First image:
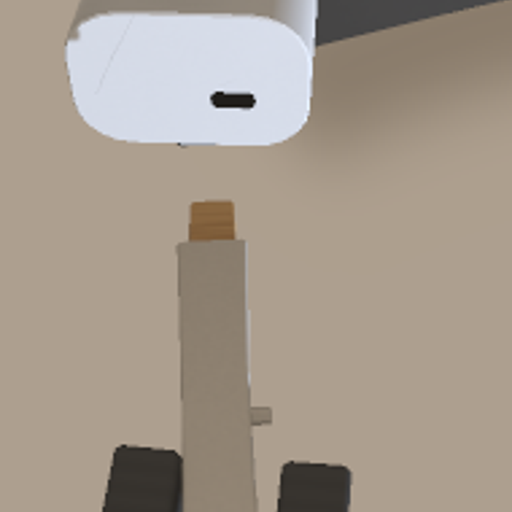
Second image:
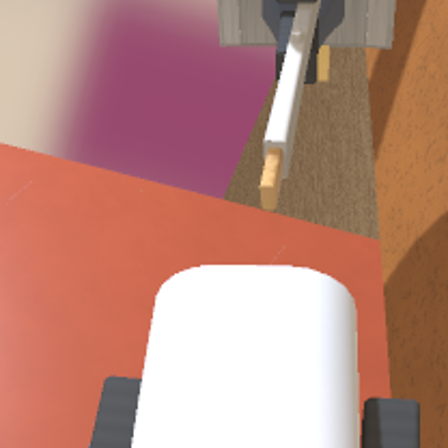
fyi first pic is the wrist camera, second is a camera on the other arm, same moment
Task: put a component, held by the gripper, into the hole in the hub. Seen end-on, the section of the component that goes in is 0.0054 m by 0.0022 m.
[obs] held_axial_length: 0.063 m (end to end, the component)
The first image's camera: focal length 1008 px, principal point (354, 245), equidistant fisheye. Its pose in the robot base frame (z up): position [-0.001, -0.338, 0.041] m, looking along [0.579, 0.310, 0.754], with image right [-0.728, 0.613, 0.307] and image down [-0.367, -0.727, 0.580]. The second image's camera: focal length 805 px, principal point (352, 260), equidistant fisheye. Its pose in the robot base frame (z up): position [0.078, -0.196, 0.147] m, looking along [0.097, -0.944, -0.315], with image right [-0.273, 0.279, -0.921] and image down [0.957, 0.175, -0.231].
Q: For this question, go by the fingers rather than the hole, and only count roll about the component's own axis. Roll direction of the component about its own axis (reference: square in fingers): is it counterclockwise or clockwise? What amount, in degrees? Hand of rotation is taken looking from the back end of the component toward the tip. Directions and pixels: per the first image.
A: Counterclockwise, 1°
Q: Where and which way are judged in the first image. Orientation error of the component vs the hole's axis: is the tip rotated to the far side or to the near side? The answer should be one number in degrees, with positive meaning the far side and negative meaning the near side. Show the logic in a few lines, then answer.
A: If it were straight, the component would be seen about 50° from end-on
It's seen about 43° from end-on
Its back end leans 50 - 43 = 7° to the near side, so its tip points to the far side
Final answer: 7
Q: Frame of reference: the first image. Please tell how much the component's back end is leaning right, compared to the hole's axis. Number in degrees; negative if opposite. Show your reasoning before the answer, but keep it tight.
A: Tip at (212, 207)
30 mm back along its center line: (216, 411)
If it were straight, that would be at (184, 426)
The difference has a component of 30.3 px right
At about 9.76 px/mm, that's 30.3 / 9.76 = 3.1 mm
Its back end leans asin(3.1 / 30) = 6° that way, so its tip points left
Final answer: 6
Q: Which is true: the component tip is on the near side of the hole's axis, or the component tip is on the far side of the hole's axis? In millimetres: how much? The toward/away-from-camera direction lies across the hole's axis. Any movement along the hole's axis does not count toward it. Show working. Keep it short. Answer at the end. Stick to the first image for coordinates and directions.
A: The first image: tip at (212, 207), hole at (233, 100)
The second image: tip at (268, 198), hole at (233, 321)
Let g be the gap along the axis, d the offset away from the first image's camera, and s the offset to the right in the first image
s ≈ -0.7 mm
In the first image it looks 13.1 mm out along the axis: 0.69 g + 0.73 d = 13.1
In the second image it looks 17.7 mm out along the axis: 0.79 g - 0.17 d + 0.59 s = 17.7
Solving: g = 22.3 mm, d = -3.1 mm
Final answer: Near side, 3.1 mm
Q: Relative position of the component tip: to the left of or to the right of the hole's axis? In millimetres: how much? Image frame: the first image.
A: Left, 0.7 mm
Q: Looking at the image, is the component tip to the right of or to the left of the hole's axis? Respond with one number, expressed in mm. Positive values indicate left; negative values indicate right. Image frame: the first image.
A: 0.7
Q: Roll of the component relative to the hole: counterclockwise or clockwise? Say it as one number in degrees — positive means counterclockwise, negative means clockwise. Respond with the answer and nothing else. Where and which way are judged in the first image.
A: 0
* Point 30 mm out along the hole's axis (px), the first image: (209, 273)
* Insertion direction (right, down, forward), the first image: [0.01, -0.78, 0.63]
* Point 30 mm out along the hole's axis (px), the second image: (250, 160)
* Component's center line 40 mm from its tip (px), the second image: (304, 24)
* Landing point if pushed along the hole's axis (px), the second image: (258, 323)
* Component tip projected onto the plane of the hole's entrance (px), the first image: (229, 83)
